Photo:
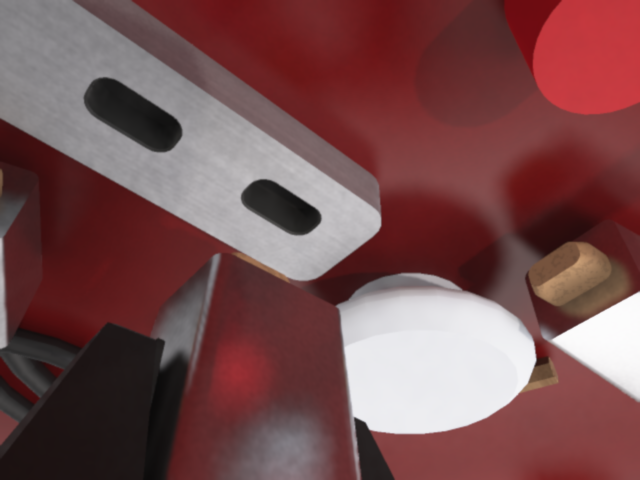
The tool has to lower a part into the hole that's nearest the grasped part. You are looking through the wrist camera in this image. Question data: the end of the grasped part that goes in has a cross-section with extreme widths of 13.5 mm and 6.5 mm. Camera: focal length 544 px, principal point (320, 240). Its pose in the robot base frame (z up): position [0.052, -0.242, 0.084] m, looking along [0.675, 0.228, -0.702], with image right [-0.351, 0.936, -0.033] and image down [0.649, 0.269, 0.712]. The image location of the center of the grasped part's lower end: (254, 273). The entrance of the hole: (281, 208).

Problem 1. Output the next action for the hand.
Tilt the part's tail end 2° left, pivoting on its leading end. Move the part 3.0 mm right and 3.5 mm to the far side. Then guide it straight in.
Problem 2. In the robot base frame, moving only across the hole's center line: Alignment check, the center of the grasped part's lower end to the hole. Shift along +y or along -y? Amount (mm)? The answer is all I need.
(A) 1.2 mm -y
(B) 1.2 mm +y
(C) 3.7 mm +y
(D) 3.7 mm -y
C
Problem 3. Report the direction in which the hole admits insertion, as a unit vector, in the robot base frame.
[0.00, 0.00, -1.00]
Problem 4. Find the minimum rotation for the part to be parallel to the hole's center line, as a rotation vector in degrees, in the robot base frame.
[2, -1, 0]
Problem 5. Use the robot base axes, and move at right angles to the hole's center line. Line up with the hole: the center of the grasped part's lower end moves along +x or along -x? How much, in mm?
+x, 2.8 mm
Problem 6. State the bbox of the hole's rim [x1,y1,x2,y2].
[243, 180, 319, 234]
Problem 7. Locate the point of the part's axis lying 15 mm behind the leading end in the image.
(245, 358)
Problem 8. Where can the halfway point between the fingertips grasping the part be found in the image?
(238, 384)
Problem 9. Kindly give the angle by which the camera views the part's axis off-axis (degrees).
51°
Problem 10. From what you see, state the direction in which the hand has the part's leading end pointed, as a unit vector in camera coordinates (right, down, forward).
[0.00, -0.73, 0.68]
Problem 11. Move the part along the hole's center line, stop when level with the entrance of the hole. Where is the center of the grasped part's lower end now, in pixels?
(267, 192)
